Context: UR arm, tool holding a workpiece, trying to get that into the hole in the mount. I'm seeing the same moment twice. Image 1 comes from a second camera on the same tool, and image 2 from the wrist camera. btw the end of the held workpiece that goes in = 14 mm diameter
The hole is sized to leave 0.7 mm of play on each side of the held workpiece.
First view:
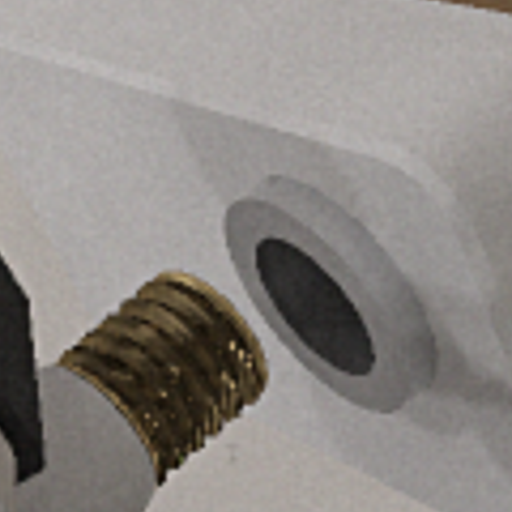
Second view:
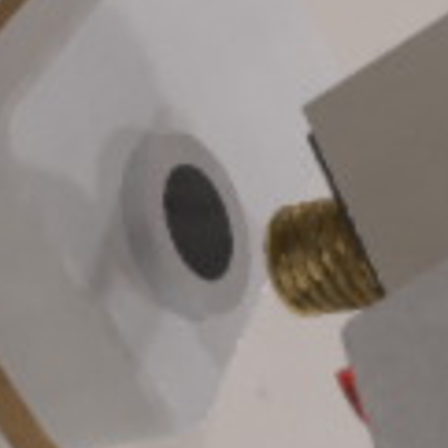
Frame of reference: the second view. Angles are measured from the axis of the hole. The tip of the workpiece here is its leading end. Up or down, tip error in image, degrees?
Up 4°

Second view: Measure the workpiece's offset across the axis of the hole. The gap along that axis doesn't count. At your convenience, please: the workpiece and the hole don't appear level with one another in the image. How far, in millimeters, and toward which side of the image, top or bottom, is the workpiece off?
Toward the bottom, 7.8 mm

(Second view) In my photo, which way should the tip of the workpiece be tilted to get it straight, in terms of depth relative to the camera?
Toward the camera
